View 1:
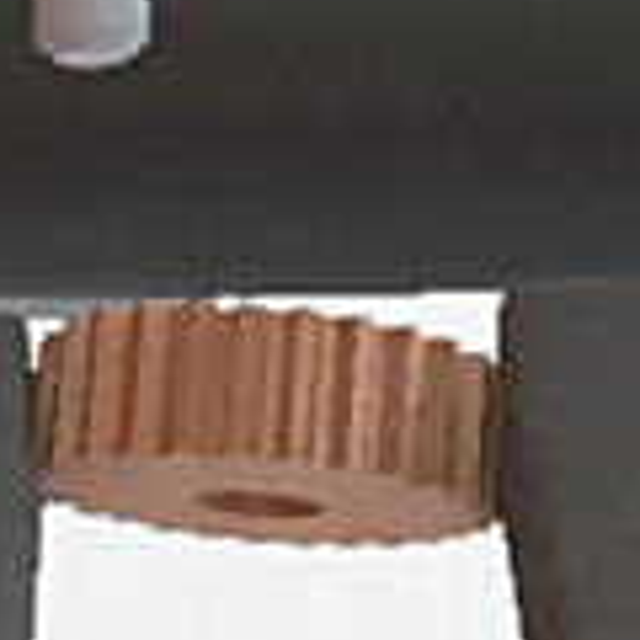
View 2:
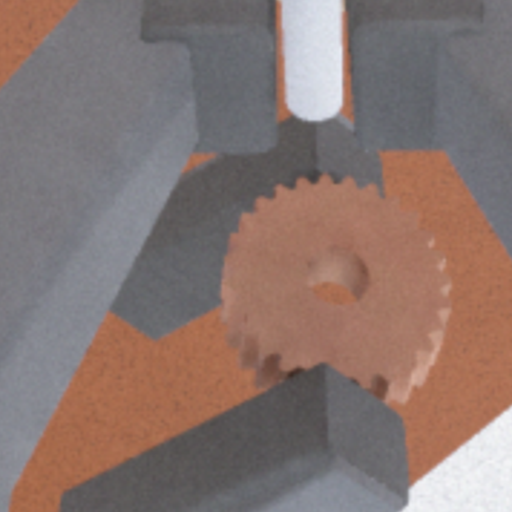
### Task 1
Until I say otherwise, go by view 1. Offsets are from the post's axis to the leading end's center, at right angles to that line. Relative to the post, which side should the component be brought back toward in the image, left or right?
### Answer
Left

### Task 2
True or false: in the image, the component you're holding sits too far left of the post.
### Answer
False

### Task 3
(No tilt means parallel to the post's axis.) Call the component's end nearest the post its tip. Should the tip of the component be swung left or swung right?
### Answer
It should be swung left.

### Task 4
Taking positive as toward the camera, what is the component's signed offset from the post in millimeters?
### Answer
-1.5 mm

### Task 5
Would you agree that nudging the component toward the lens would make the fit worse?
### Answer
No

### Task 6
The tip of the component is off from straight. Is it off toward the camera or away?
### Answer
away
